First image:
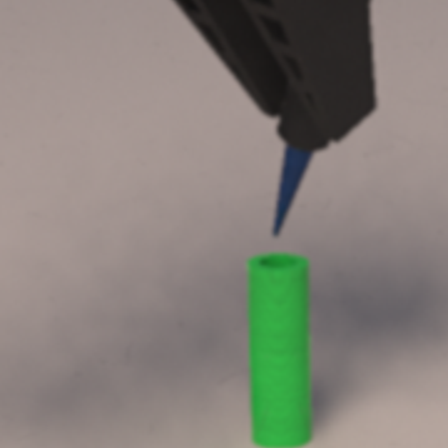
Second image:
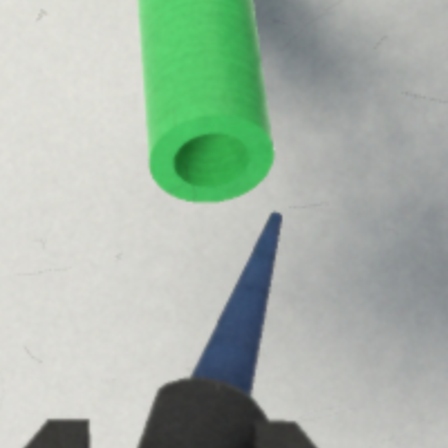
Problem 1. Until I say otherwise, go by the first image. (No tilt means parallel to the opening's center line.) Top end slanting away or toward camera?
toward

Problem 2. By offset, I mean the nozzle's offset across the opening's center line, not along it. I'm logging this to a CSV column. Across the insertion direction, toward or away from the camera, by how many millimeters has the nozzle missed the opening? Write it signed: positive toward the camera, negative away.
-9.1

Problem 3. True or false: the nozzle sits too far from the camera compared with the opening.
True

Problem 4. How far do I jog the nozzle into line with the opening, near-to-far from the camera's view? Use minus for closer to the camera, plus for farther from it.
-9.1 mm

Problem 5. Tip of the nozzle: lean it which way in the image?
Right
